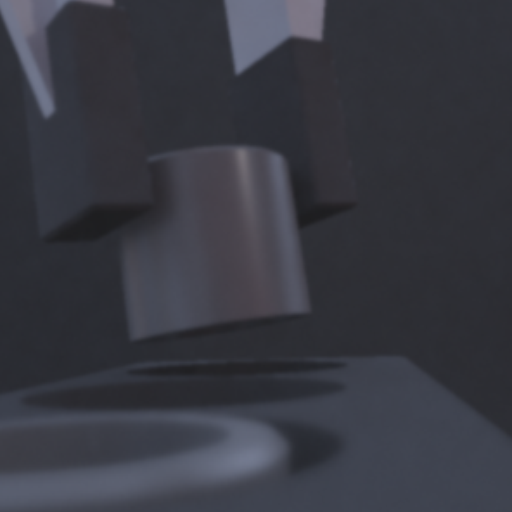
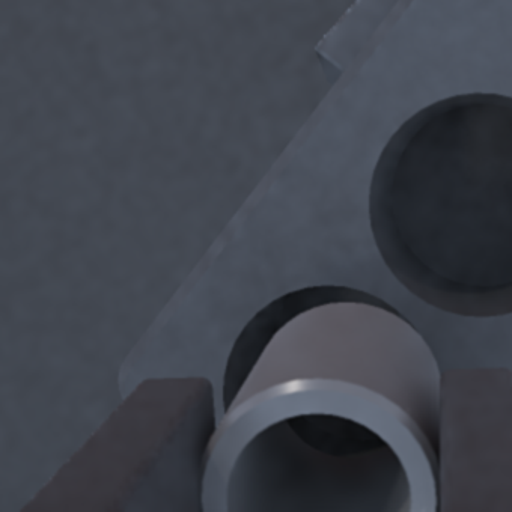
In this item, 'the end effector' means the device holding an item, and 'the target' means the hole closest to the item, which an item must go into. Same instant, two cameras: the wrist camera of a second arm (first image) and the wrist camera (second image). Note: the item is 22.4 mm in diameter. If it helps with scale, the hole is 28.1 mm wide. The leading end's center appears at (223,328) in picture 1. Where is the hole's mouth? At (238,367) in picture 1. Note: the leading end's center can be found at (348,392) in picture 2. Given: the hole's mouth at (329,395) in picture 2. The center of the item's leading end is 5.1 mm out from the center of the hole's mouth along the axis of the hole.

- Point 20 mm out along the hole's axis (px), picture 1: (237,213)
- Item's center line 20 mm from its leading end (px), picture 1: (200,173)
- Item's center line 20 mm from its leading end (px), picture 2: (319,498)
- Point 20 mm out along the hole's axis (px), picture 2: (280,468)
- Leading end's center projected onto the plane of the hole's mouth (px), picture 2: (356,378)
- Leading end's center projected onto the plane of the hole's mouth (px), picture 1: (223,370)

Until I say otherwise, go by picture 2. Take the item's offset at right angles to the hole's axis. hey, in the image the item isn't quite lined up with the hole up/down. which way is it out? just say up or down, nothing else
up

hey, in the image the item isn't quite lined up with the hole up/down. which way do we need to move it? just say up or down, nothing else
down

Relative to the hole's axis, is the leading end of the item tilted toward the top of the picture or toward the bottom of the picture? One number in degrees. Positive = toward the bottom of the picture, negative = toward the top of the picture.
-7

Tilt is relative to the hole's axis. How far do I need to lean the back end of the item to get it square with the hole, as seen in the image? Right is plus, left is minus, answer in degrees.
-5°

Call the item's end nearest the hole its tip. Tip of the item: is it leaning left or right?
Left.
